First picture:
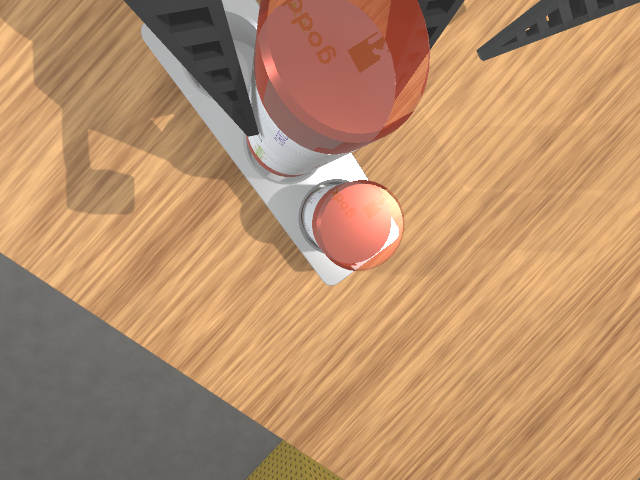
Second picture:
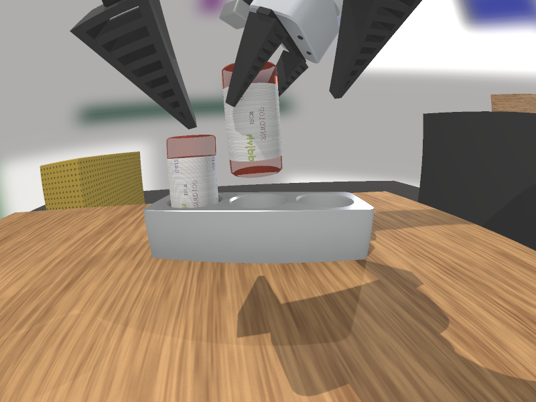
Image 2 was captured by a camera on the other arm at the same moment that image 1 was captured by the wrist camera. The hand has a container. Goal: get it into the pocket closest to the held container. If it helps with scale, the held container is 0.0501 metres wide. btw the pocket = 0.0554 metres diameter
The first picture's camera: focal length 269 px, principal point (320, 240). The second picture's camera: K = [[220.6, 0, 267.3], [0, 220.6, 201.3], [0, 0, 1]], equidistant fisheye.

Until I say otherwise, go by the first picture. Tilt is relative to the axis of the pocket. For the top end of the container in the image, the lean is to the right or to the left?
right

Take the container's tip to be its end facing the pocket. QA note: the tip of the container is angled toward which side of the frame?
Left

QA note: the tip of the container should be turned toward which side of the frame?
Right

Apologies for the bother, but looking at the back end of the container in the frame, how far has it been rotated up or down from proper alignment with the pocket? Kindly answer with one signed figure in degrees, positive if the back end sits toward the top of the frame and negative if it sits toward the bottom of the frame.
+2°

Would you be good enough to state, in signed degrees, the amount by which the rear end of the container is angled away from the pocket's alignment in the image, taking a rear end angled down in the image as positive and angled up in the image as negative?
-2°

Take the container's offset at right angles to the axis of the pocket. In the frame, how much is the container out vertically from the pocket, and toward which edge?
1.6 mm, toward the bottom edge
